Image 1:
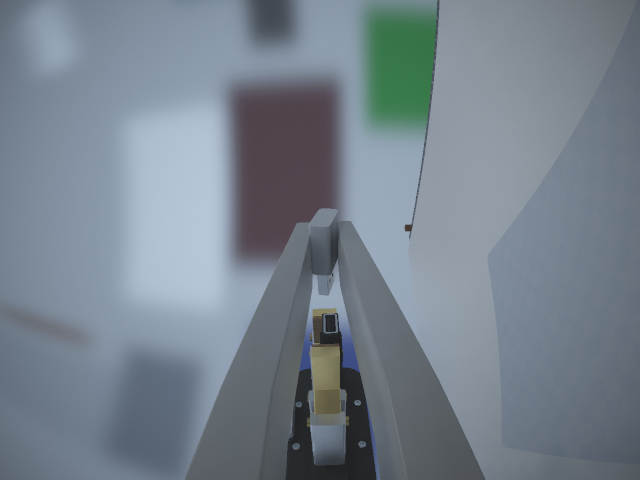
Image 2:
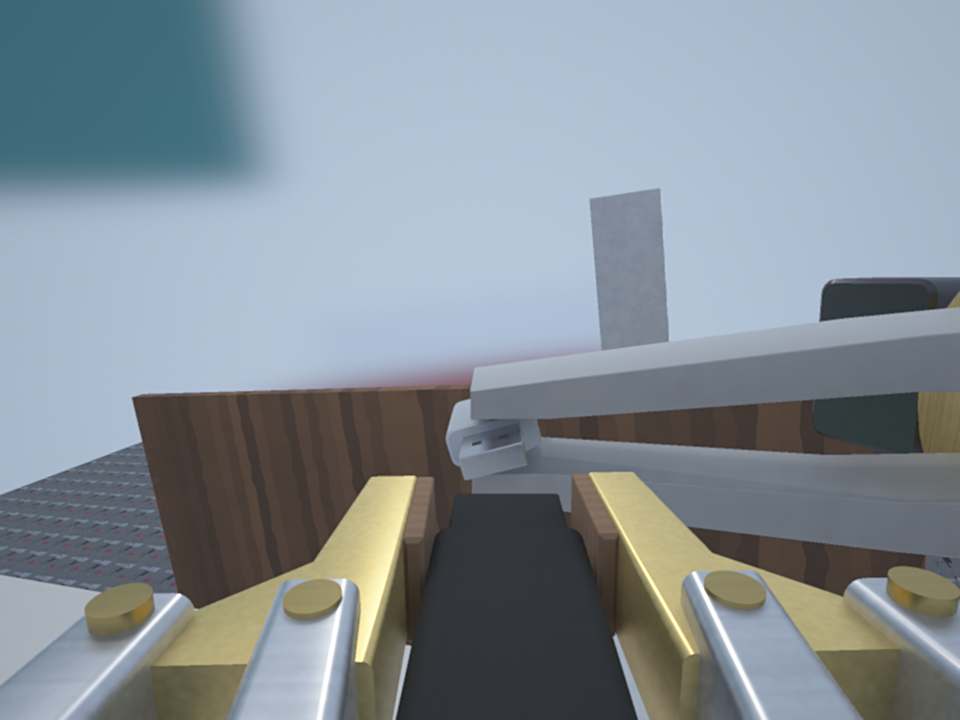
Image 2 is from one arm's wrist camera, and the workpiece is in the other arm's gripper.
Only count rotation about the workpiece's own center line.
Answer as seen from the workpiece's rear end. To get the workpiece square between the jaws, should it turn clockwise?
no

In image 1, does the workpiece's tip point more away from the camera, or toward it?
away

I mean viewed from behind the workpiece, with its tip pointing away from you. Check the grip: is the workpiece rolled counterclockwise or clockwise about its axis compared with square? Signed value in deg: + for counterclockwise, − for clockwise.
-15
